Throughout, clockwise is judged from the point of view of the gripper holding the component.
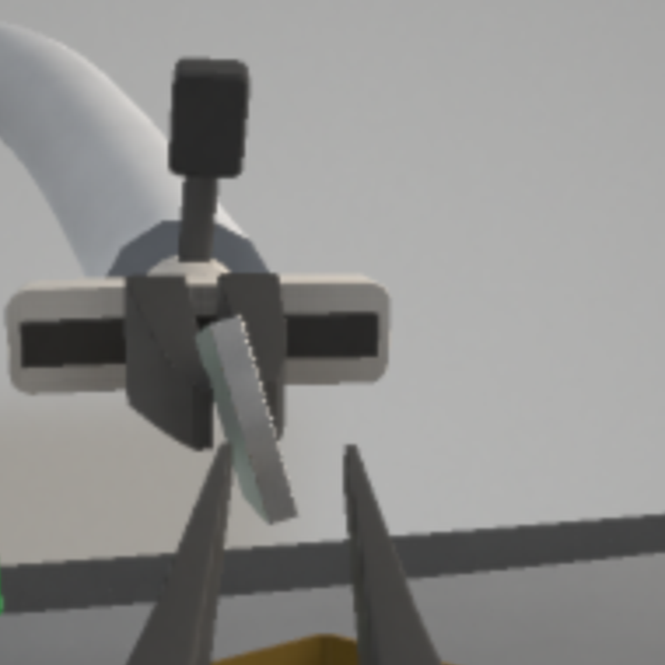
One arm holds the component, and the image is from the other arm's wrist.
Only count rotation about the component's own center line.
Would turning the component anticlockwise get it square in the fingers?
yes
